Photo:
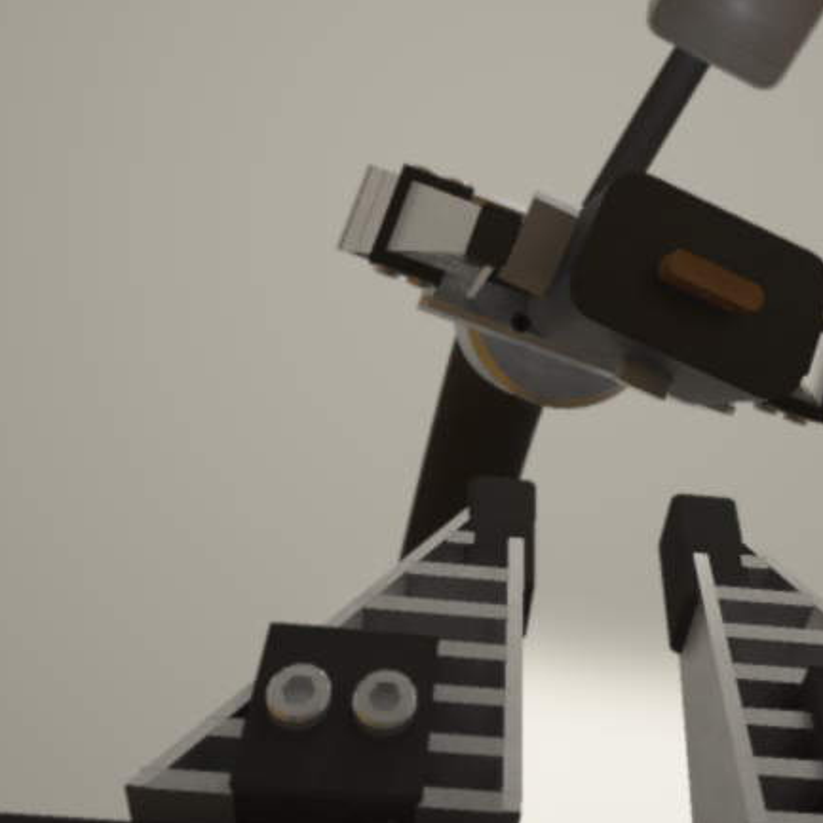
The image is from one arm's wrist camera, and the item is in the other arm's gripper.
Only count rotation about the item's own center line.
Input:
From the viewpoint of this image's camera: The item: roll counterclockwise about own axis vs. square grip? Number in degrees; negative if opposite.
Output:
-5
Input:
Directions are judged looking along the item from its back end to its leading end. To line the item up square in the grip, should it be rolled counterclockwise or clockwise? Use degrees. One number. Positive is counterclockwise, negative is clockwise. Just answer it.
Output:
-5
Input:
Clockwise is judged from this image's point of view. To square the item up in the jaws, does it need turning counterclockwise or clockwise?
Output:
counterclockwise
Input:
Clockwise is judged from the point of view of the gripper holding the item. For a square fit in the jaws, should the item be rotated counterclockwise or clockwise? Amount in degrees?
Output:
clockwise, 5°
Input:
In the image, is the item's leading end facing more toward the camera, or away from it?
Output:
toward
